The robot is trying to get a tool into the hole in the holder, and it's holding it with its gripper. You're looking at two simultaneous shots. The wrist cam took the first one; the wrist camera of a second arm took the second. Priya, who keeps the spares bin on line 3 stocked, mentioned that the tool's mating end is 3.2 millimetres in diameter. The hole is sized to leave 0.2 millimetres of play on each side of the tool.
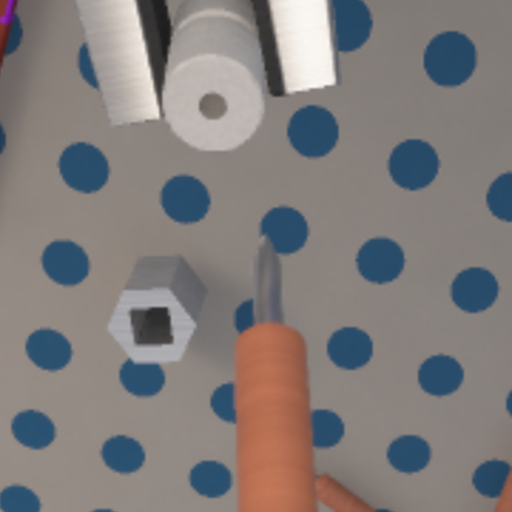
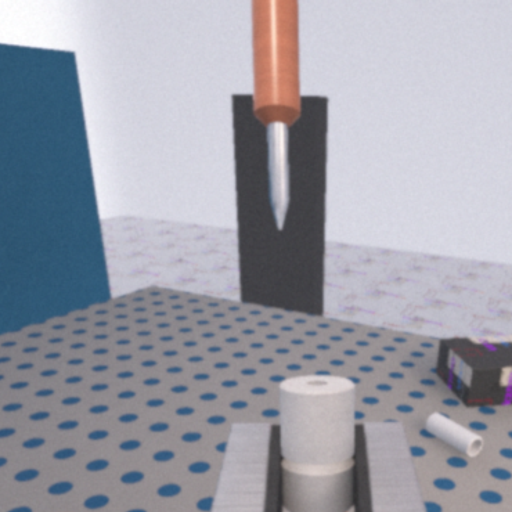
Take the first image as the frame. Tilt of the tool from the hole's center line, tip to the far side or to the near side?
near side

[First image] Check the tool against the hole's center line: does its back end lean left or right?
right

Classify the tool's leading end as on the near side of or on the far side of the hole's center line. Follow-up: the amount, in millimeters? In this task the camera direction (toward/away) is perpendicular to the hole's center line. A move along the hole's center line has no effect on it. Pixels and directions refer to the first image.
2.7 mm to the far side
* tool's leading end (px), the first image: [265, 234]
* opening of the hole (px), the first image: [213, 106]
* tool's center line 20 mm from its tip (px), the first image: [270, 361]
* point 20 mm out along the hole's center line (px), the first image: [206, 185]
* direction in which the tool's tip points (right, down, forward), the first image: [-0.07, -0.81, 0.59]
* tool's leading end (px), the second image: [279, 229]
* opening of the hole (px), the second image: [317, 383]
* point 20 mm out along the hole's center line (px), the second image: [315, 262]
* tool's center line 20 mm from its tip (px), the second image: [277, 103]
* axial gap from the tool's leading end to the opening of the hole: 25.2 mm
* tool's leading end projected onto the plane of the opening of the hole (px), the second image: [283, 377]
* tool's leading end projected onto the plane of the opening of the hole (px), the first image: [266, 131]

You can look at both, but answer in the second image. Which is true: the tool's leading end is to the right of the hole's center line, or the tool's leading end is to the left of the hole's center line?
left

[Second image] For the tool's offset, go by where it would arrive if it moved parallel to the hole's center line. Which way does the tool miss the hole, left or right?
left
